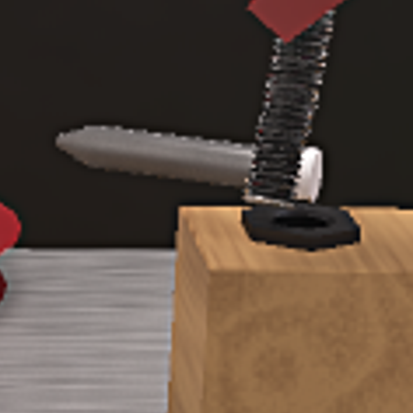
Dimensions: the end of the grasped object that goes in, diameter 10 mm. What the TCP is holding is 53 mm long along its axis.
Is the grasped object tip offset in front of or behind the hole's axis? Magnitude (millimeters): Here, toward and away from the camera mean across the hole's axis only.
Unclear from this view: somewhere between 6.0 mm in front and 4.0 mm behind. I'd look again from closer, or from another side.
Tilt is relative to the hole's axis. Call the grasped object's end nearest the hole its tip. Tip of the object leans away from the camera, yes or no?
No
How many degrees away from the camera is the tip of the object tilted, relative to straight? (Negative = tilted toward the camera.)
-20°
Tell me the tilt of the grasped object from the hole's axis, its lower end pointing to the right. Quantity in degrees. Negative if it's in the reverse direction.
-8
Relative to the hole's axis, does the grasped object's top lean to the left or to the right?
right
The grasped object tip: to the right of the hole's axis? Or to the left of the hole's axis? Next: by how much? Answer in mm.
5.9 mm left
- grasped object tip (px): (268, 204)
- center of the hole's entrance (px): (300, 218)
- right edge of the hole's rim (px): (330, 220)
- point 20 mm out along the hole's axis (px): (307, 109)
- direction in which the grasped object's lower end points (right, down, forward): [-0.21, 0.95, -0.23]
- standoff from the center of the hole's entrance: 2.9 mm
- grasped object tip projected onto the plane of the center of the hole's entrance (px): (267, 220)
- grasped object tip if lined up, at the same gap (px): (301, 202)
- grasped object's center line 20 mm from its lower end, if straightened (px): (275, 94)
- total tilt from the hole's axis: 22°
